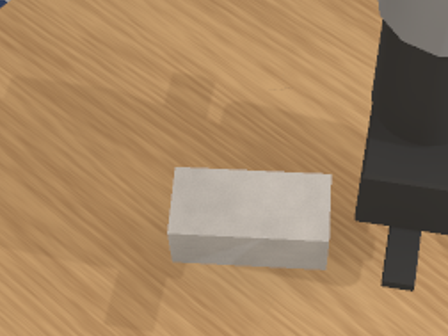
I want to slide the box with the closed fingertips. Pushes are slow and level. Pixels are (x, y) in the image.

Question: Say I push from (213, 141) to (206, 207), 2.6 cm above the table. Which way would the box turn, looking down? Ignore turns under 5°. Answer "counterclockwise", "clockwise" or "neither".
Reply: counterclockwise
